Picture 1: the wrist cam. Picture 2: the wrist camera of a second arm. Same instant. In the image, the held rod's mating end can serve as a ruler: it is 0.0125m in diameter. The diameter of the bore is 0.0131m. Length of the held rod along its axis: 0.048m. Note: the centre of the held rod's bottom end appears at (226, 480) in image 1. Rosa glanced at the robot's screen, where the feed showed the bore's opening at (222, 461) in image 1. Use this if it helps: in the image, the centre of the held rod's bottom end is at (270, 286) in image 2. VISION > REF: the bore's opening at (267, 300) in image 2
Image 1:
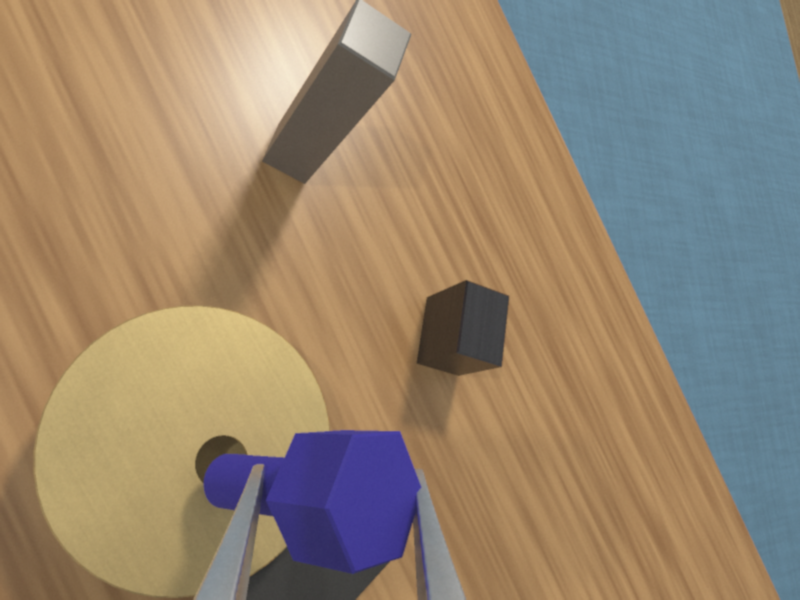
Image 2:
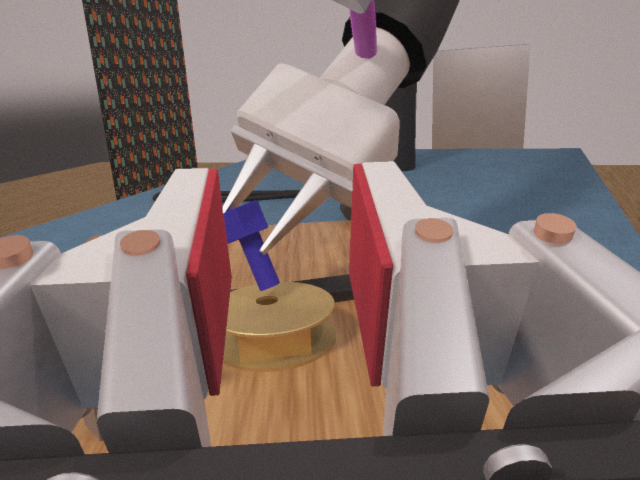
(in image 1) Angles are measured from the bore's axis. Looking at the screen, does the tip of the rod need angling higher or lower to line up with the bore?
Lower

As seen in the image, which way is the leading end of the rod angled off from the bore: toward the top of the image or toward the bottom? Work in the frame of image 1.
top
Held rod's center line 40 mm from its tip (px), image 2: (243, 221)
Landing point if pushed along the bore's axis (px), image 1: (220, 479)
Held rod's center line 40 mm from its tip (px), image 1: (348, 494)
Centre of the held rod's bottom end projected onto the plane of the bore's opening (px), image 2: (270, 297)
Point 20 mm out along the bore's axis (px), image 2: (264, 267)
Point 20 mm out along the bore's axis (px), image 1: (241, 462)
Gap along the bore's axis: 6.6 mm

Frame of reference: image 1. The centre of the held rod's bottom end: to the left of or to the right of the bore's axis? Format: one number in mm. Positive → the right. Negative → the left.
0.0

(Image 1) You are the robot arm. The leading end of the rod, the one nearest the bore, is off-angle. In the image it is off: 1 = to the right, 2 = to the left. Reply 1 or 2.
2

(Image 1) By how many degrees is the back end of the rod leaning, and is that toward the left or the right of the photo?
23°, toward the right.

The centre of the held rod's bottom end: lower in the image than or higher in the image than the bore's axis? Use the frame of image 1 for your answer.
Lower

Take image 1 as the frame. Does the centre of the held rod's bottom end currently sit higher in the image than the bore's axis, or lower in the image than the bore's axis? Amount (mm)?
Lower, 4.3 mm

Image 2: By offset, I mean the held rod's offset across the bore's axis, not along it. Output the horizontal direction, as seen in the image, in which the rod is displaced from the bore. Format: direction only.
right

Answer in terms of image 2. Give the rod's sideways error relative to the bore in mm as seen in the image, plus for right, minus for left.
+2.4 mm
